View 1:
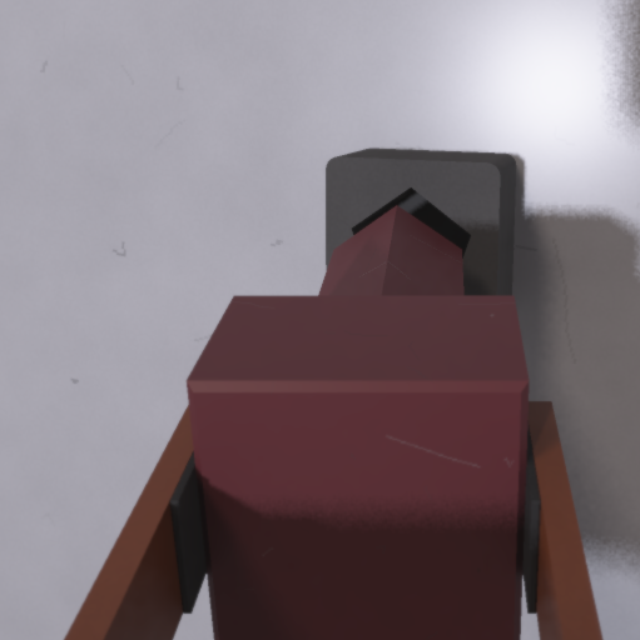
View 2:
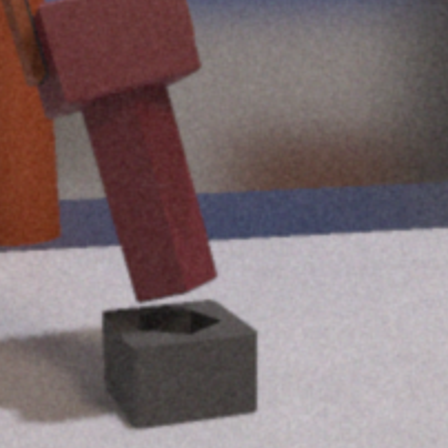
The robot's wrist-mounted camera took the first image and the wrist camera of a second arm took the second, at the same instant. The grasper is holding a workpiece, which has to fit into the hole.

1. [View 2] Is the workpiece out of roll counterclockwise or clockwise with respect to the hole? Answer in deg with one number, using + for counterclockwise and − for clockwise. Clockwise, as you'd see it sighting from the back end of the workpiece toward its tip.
0

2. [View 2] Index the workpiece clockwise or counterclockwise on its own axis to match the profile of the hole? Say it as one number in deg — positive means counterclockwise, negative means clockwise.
0

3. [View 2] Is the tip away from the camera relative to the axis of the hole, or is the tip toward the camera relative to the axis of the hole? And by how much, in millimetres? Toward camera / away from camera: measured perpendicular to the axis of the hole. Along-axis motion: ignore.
Away, 1.6 mm

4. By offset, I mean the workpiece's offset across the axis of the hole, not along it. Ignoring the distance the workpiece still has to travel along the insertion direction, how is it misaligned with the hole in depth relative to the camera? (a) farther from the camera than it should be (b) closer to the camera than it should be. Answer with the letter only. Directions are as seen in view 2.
a

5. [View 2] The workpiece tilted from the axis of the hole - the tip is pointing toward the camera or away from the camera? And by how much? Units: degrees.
Toward, 5°

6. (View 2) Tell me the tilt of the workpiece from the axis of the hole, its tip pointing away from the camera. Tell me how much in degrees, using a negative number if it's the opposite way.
-5

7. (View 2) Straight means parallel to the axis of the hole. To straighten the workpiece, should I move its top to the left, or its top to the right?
Top to the right

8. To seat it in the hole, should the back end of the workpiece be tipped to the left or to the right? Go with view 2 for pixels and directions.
right
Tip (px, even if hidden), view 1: [398, 267]
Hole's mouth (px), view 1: [410, 251]
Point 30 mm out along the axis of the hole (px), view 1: [371, 280]
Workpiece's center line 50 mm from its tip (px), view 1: [383, 378]
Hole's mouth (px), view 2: [176, 321]
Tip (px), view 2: [174, 290]
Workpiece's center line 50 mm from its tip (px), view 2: [130, 133]
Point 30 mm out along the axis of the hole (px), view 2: [174, 228]
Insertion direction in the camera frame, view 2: [0.02, 0.95, 0.30]
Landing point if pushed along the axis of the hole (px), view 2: [174, 320]
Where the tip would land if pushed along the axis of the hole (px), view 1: [409, 258]
